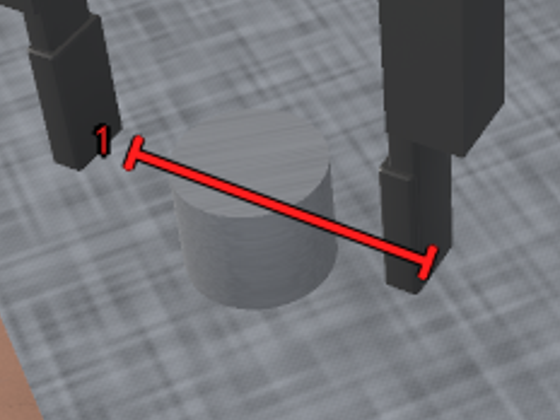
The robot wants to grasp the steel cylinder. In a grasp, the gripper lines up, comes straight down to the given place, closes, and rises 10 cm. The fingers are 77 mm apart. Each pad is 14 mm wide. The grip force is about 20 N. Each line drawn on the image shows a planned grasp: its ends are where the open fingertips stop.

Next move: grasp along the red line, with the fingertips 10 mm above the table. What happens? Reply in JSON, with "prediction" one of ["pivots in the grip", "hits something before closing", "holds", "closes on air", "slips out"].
{"prediction": "holds"}
